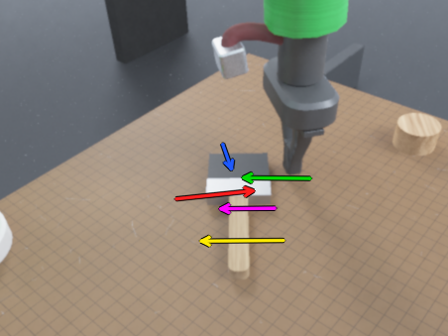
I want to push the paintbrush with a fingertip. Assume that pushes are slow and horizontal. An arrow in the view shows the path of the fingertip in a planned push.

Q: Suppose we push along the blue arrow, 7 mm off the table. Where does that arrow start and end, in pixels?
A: From [222, 144] to [231, 168]

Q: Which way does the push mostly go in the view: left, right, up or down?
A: down

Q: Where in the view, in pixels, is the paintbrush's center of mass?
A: [238, 194]

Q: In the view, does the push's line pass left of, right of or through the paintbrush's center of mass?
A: Through it

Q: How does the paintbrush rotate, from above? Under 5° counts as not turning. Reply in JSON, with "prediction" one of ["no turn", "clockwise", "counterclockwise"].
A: {"prediction": "no turn"}
